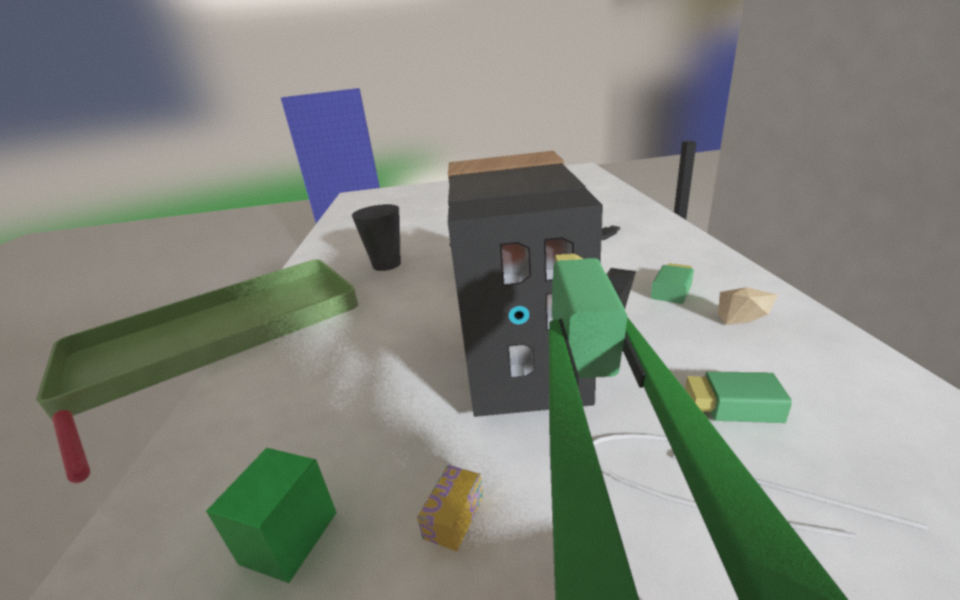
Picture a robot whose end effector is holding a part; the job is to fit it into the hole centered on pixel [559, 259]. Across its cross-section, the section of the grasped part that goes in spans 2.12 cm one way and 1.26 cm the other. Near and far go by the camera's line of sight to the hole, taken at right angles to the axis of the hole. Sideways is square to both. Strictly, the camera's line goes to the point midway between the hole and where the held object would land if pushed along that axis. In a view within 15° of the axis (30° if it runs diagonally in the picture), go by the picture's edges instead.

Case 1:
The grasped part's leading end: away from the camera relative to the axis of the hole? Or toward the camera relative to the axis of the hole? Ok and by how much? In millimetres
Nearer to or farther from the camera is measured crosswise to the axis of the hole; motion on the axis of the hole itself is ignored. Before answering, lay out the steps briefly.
Tip at [569, 276], hole at [559, 259]
Gap along the axis ≈ 38.1 mm
Pushed straight in, it lands at [553, 244]
Its miss has a component of 15.8 px toward the camera
Scale that way ≈ 1.78 px/mm
Offset = 15.8 / 1.78 = 8.9 mm
Answer: 8.9 mm toward
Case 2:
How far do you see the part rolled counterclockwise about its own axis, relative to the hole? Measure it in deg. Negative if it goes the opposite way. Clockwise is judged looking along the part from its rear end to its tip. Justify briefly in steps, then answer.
Across its tip, its midline runs from [554, 277] to [584, 275]
Matched to the hole, that would run from [554, 277] to [584, 274]
So it's rolled about 2° clockwise
Answer: -2
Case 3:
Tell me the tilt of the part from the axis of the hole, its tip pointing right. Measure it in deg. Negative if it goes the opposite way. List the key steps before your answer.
Tip at [569, 276]
30 mm back along its center line: [583, 314]
If it were straight, that would be at [587, 310]
The difference has a component of 4.9 px left
At about 2.76 px/mm, that's 4.9 / 2.76 = 1.8 mm
Its rear end leans asin(1.8 / 30) = 3° that way, so its tip points right
Answer: 3
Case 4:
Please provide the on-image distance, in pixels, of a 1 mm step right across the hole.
2.0
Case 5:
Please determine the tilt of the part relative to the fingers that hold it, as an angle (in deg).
0
